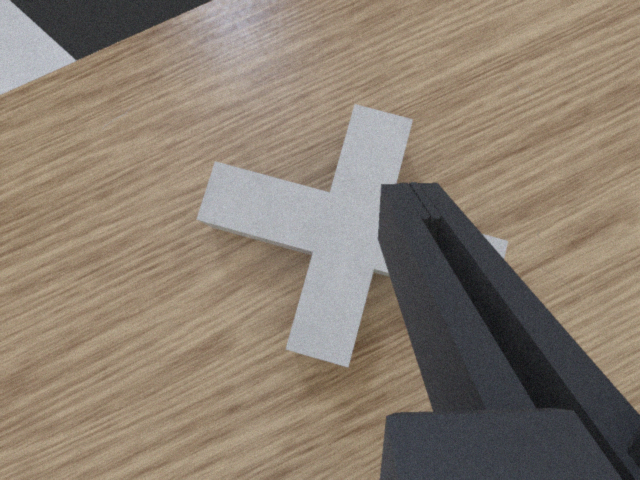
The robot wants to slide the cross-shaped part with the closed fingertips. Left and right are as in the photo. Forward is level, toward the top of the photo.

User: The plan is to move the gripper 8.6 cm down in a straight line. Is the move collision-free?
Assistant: No
